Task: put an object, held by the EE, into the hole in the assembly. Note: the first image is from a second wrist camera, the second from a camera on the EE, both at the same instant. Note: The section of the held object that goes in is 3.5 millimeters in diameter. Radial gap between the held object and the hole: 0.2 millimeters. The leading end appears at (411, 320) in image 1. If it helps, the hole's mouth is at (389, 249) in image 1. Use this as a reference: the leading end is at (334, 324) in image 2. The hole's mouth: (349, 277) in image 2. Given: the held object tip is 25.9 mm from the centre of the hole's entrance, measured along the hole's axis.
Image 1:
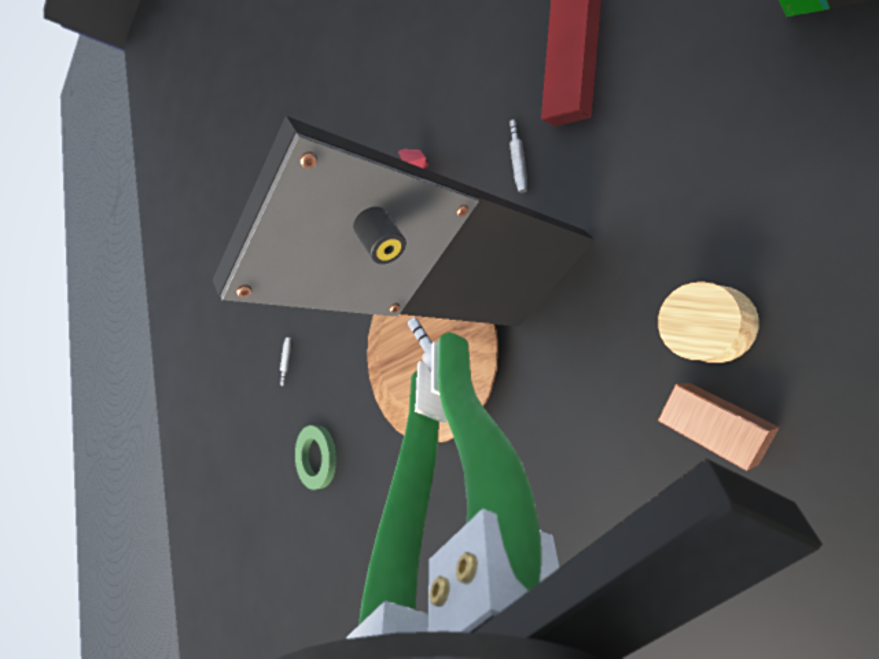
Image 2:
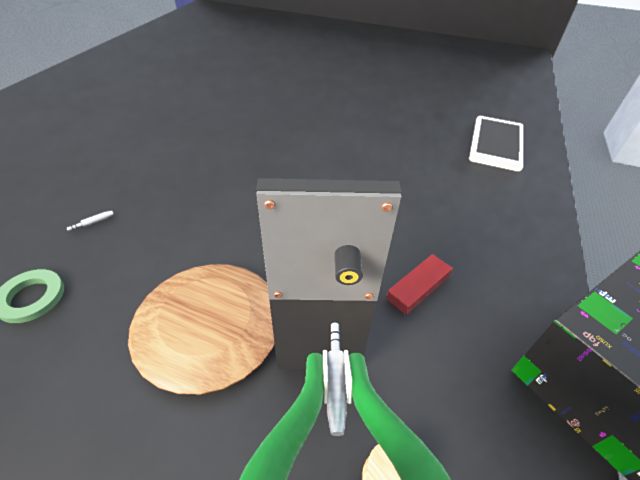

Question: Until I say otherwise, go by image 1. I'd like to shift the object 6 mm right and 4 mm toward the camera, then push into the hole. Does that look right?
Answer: Yes. It's already straight, so go ahead.
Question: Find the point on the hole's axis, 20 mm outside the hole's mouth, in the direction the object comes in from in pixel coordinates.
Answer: (415, 290)
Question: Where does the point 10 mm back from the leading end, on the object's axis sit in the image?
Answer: (426, 343)
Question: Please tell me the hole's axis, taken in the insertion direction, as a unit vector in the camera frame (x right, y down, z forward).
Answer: [-0.47, -0.72, 0.51]
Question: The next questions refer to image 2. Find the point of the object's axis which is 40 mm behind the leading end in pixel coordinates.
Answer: (337, 422)
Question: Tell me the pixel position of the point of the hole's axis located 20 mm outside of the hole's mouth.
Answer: (351, 313)
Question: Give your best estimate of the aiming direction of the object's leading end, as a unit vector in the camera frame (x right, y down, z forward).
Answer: [0.01, -0.73, 0.69]
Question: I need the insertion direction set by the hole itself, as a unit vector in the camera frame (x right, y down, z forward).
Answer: [0.00, -0.72, 0.69]
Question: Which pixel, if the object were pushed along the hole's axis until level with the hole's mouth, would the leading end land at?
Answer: (333, 277)
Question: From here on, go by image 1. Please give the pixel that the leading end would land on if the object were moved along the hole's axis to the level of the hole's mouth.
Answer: (378, 266)
